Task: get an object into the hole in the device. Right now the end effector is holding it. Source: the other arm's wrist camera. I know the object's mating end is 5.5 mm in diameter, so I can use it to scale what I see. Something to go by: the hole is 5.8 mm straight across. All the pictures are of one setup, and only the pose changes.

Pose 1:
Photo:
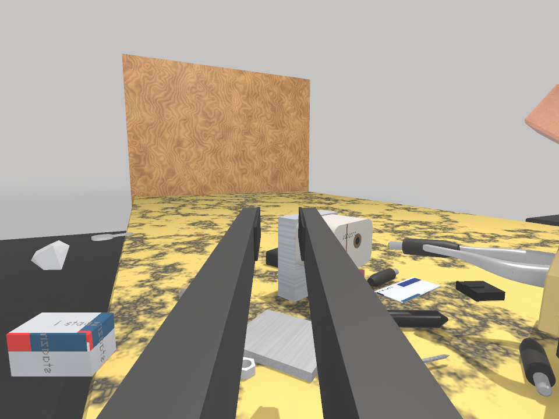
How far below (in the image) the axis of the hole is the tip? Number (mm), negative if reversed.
-1.2
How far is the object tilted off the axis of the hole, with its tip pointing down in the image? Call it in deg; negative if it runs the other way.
+6.2
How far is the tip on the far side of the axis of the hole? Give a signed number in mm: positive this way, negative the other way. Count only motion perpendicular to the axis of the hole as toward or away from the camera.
+3.3
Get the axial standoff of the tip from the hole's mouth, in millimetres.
23.0

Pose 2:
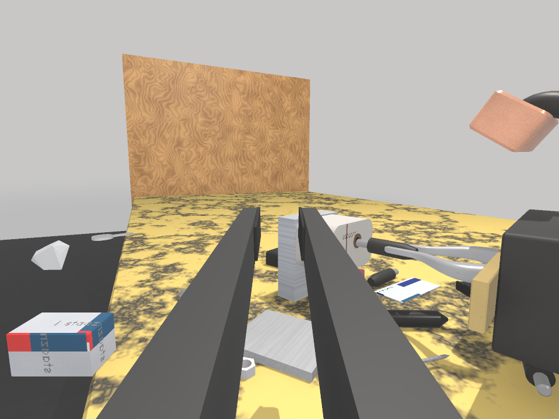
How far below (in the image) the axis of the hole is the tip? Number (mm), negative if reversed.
+1.2
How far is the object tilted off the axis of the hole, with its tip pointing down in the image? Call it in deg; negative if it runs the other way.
-0.1
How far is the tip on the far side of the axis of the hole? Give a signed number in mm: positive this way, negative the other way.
-1.7
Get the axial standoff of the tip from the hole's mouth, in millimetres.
1.0

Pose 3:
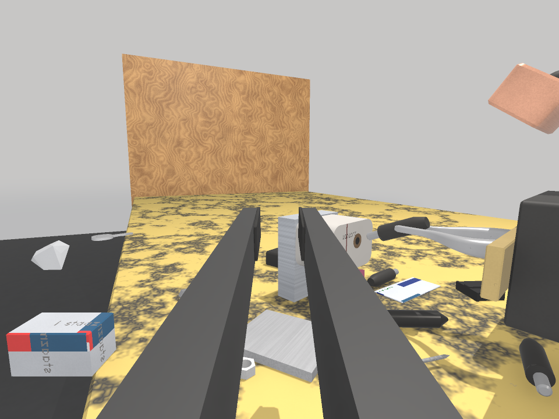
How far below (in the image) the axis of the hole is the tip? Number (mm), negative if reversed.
-4.4
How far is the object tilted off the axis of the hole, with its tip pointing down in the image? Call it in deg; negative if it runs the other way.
+20.9
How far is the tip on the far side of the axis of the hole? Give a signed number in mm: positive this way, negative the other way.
-1.3
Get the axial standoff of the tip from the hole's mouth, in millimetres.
8.5

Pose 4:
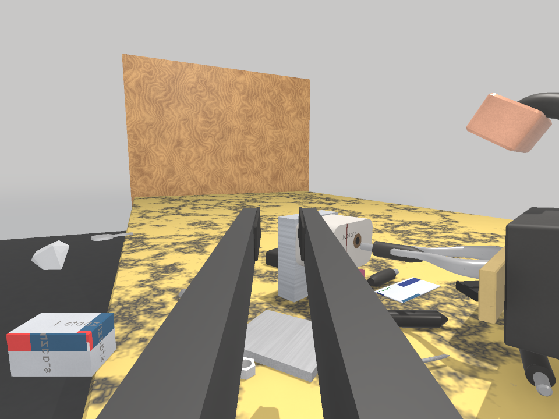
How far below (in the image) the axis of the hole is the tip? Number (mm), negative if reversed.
+3.2
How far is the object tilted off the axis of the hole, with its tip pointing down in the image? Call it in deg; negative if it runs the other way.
+1.4
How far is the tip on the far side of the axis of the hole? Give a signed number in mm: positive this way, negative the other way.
+1.0
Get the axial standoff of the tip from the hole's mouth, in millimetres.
3.1

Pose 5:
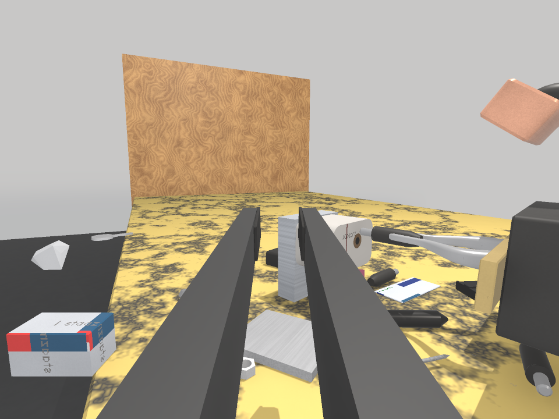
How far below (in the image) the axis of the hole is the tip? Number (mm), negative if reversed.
-7.5
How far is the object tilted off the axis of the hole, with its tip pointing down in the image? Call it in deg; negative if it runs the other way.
0.0
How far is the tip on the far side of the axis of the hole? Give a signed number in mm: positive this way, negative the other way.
-1.4
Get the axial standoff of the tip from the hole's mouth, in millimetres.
2.3

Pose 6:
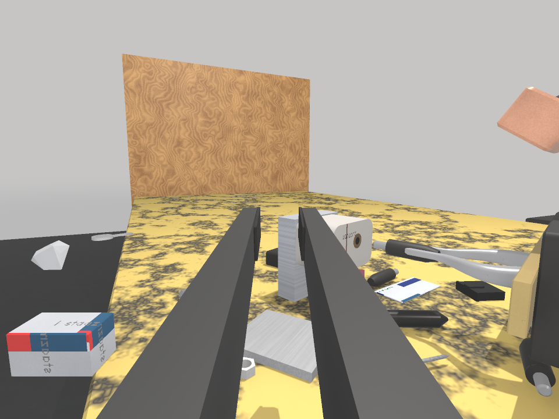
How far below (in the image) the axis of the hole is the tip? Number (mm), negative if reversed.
0.0
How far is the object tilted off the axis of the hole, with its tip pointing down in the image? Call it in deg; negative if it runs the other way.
0.0
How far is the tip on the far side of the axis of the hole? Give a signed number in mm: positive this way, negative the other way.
0.0
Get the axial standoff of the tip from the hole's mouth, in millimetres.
13.5

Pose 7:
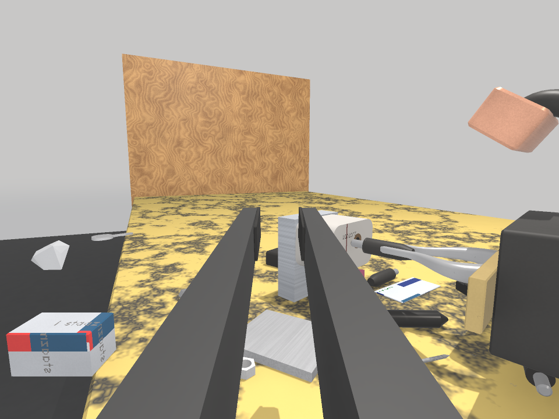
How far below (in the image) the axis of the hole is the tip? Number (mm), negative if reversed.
+2.0
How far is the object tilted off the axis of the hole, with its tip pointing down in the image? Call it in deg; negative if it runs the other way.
+0.1
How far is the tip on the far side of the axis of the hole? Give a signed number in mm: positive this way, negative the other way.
-9.2
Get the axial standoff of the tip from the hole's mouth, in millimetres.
1.3

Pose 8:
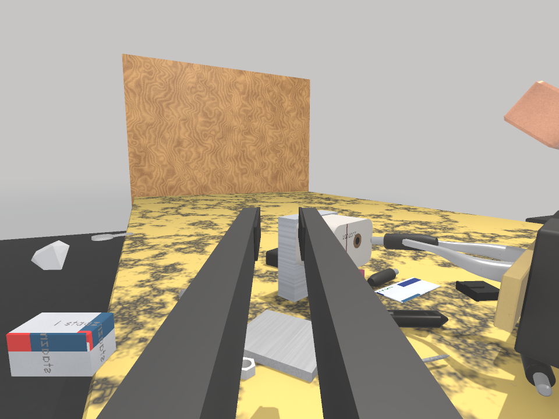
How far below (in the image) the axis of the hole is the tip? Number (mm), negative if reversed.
-2.2
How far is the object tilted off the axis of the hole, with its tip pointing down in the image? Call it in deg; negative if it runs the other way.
+7.3
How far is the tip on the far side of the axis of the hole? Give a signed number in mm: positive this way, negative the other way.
-1.3
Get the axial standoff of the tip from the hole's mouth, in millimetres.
11.8
